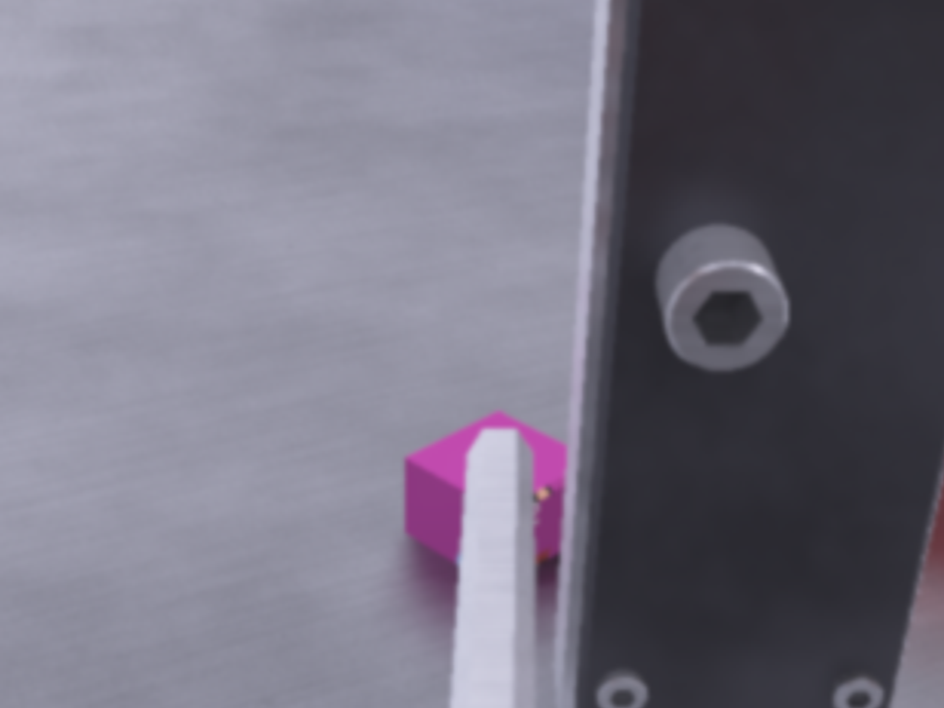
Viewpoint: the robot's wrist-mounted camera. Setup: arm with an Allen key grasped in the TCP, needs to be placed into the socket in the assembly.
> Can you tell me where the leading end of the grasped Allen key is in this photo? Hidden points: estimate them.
(500, 451)
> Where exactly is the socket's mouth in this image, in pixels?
(727, 319)
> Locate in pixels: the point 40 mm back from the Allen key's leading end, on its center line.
(492, 705)
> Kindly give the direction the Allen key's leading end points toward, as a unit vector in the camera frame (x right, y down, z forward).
[0.00, -0.54, 0.84]
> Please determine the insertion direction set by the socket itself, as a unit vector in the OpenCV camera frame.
[-0.04, -0.54, 0.84]
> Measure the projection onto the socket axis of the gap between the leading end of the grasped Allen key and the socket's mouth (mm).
2.2 mm
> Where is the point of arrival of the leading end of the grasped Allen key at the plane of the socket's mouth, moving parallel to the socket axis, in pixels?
(500, 440)
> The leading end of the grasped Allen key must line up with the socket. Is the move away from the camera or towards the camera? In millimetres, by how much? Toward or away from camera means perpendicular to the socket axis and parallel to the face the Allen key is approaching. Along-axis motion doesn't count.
towards, 9.8 mm
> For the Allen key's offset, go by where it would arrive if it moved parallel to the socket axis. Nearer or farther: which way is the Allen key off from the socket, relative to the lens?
Farther
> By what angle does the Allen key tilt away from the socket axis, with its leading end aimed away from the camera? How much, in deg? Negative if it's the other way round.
1
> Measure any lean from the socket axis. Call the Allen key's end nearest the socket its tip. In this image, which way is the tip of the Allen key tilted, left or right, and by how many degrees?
Right, 2 degrees
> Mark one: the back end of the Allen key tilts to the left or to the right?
left
